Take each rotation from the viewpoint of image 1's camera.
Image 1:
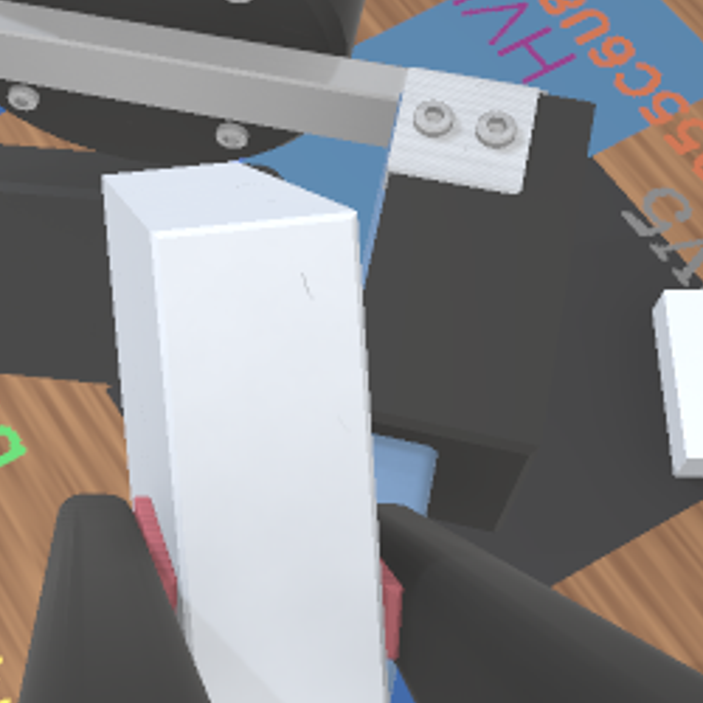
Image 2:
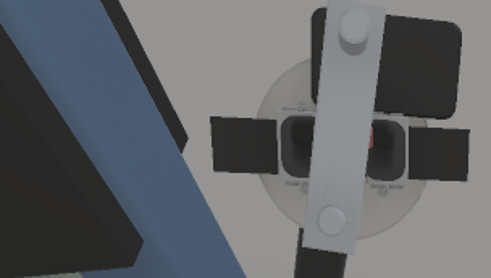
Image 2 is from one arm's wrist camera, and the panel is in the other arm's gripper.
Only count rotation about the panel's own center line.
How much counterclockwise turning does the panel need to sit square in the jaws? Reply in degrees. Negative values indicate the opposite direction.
-8
